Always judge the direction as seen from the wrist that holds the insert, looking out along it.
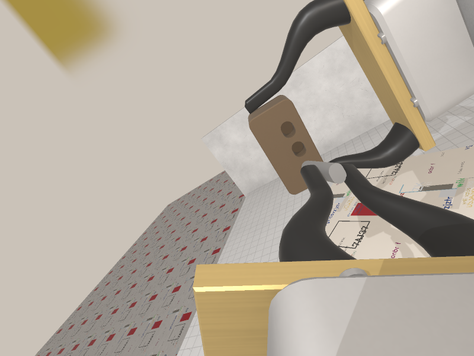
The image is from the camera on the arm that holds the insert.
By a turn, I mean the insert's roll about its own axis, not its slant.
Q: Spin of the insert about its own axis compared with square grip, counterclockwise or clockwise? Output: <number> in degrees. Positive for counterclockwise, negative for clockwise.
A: 31.2

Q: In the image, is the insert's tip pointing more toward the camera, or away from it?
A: Away
